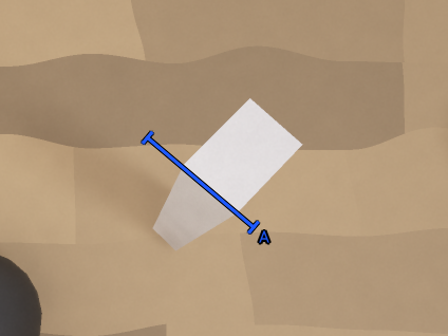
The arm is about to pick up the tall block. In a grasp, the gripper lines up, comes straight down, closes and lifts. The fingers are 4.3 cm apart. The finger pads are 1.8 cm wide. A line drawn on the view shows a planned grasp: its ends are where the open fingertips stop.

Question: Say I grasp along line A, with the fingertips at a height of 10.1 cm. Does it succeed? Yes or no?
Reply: Yes
